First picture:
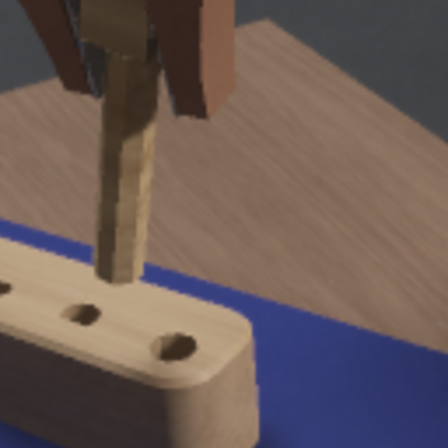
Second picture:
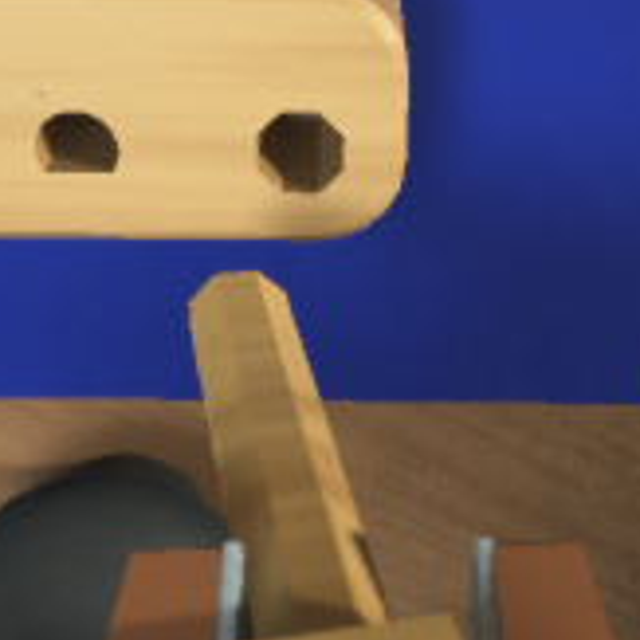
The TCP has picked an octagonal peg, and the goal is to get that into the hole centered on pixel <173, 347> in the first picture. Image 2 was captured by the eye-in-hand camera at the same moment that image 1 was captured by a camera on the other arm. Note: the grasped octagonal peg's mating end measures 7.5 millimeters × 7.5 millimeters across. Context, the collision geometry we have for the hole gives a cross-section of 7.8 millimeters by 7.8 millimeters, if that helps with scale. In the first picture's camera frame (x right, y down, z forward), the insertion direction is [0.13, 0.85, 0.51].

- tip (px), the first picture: (117,269)
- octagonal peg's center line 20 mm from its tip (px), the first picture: (125,165)
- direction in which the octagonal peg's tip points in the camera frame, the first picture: [-0.03, 0.79, 0.61]
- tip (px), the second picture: (238,314)
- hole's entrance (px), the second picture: (300,153)
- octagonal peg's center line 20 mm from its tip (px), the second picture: (276,461)
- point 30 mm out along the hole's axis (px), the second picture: (287,326)
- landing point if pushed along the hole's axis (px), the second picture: (251,216)
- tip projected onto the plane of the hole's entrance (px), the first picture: (129,359)
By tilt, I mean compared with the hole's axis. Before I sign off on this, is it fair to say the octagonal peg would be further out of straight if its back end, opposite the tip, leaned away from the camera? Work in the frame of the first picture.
No
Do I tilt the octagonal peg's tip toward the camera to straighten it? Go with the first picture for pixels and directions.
Yes.
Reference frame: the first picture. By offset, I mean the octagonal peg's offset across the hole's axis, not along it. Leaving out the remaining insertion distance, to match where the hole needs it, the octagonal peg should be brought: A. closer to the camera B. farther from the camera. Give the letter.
B
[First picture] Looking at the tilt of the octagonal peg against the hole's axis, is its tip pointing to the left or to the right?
left
